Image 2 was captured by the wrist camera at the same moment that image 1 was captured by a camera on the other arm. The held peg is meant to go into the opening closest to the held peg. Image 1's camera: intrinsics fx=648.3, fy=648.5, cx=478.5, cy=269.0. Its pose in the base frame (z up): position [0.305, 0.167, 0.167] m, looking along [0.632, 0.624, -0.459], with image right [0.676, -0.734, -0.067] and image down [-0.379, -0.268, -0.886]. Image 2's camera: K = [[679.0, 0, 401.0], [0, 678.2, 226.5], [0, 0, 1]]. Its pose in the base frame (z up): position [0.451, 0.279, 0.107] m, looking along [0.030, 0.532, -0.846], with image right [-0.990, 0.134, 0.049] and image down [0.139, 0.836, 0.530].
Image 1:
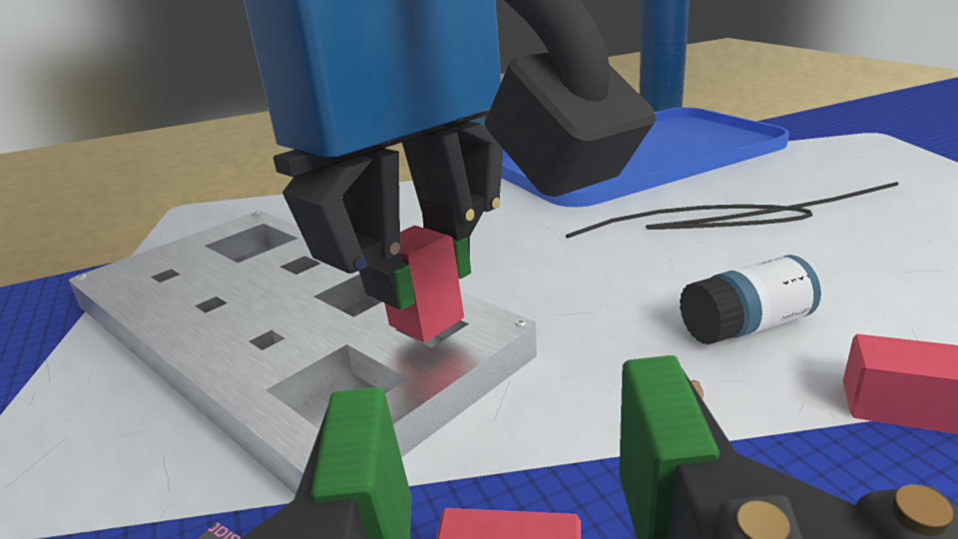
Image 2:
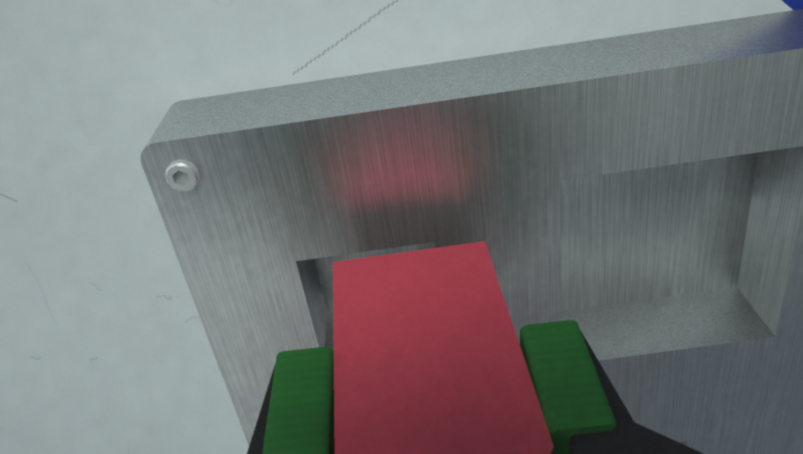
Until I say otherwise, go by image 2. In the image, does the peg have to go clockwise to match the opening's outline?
No.
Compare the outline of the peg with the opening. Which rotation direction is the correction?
Counterclockwise
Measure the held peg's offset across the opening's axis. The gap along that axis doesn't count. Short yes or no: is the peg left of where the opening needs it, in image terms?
No
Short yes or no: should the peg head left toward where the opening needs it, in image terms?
Yes
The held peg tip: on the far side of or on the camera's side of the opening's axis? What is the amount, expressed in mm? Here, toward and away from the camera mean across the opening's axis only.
Camera's side, 5 mm
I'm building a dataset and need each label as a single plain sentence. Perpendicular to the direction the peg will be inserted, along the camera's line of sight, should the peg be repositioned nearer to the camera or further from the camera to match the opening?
It should be repositioned further from the camera.
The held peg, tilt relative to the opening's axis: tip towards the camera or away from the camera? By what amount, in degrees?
Towards, 1.9°
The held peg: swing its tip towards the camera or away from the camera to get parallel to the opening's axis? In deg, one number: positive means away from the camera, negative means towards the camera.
1.9
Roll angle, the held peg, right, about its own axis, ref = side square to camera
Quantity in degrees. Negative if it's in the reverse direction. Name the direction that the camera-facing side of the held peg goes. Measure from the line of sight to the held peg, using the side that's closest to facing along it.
1.9
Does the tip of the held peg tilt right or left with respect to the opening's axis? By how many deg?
Left, 2.3°
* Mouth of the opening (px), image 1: (432, 326)
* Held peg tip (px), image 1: (427, 323)
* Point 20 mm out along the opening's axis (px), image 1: (427, 286)
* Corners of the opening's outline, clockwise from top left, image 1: (395, 329), (433, 307), (469, 323), (431, 347)
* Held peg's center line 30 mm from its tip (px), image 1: (415, 260)
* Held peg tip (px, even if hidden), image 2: (415, 304)
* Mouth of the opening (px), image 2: (376, 306)
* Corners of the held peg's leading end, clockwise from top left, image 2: (342, 262), (475, 244), (480, 341), (360, 358)
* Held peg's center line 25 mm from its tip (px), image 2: (435, 431)
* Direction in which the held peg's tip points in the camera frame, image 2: [-0.09, -0.56, 0.83]
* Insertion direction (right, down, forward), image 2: [-0.05, -0.53, 0.85]
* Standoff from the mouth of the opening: 7 mm
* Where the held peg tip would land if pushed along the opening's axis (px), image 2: (412, 278)
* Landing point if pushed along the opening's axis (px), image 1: (428, 337)
